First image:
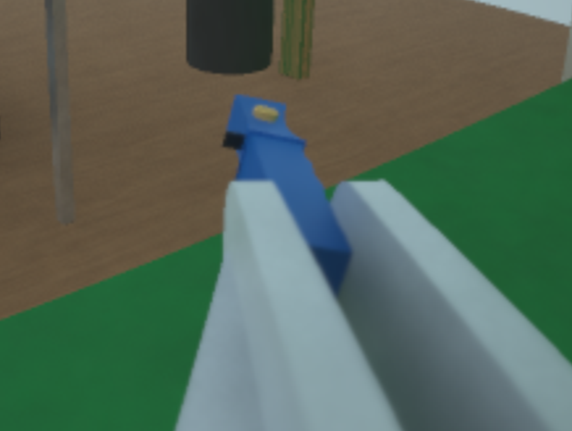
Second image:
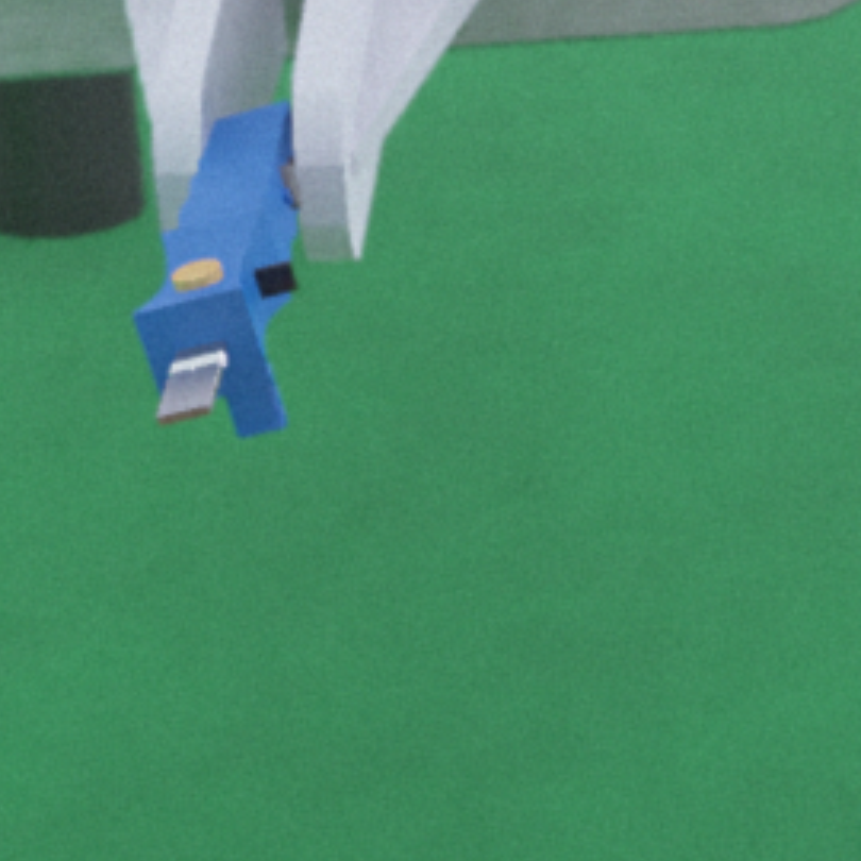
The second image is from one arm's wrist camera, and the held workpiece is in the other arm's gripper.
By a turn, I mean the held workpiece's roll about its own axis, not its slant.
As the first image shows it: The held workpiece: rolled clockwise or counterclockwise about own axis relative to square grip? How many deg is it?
clockwise, 12°
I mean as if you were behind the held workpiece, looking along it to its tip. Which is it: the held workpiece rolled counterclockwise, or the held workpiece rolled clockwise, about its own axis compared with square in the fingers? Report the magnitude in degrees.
clockwise, 12°
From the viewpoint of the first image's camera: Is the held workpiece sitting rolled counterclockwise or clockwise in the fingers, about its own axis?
clockwise
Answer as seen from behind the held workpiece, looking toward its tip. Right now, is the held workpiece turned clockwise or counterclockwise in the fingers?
clockwise
